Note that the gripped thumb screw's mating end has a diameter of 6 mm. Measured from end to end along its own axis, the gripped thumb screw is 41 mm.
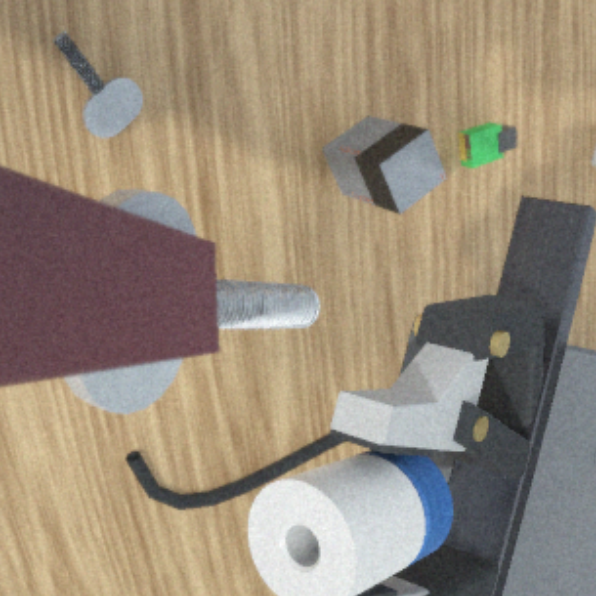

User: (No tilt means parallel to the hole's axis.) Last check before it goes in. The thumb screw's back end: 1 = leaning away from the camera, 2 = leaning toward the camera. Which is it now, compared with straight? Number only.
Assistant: 2
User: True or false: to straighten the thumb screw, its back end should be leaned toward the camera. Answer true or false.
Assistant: false
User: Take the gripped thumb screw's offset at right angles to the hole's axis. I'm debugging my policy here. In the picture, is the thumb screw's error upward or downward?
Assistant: Upward
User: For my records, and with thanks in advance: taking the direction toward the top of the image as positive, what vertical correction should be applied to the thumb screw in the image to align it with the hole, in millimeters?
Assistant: -32.1 mm
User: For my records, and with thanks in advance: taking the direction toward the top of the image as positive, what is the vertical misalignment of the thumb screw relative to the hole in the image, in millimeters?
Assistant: +32.1 mm
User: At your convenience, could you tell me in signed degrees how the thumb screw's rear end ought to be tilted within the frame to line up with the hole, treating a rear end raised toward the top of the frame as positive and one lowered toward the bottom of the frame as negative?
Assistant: -3°
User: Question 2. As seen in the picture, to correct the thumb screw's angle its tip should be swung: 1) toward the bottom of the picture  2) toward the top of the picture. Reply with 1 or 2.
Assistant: 2
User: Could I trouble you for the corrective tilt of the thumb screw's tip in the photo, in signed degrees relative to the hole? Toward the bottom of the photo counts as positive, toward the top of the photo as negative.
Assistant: -3°
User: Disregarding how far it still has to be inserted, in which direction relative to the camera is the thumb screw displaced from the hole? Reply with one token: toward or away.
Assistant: toward
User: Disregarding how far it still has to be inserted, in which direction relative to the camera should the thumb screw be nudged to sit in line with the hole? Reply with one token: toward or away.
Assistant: away
